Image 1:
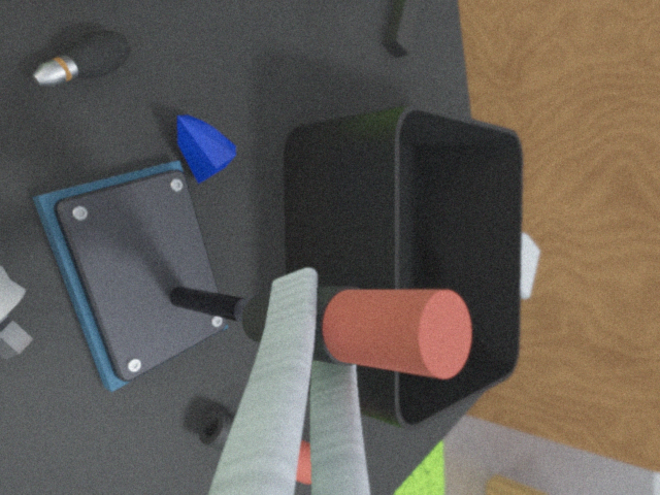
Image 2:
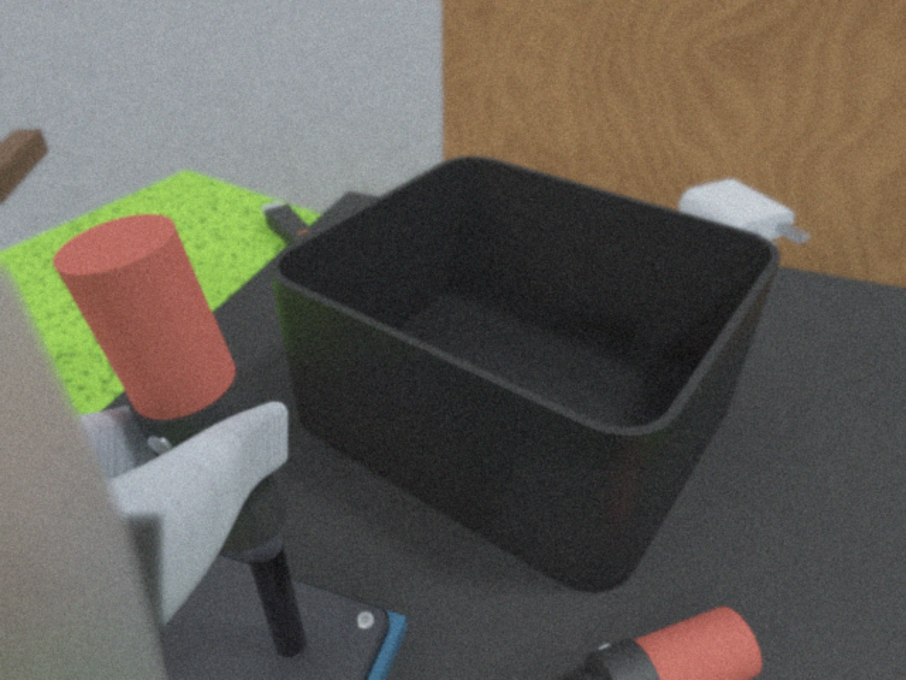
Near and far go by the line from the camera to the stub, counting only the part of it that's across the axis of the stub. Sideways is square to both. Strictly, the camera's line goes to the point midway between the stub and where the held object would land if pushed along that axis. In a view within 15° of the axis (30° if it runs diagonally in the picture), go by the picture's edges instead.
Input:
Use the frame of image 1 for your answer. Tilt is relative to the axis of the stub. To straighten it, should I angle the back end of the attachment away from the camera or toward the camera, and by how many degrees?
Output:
Away from the camera, 6 degrees
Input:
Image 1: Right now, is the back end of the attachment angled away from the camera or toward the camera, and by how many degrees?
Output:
Toward the camera, 6 degrees
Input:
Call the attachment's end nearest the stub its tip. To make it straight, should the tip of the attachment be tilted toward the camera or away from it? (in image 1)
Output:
The tip should be tilted 6° toward the camera.
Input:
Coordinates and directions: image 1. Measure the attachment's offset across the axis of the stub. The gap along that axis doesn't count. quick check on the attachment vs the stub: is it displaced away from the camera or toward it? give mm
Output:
toward the camera, 1.0 mm
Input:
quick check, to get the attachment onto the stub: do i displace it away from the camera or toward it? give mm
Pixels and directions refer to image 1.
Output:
away from the camera, 1.0 mm
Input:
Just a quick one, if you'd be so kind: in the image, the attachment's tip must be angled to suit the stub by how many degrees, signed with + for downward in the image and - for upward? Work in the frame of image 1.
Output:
-4°
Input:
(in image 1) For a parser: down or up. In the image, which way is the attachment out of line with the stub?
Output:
down
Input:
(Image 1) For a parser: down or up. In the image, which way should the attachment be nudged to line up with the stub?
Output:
up
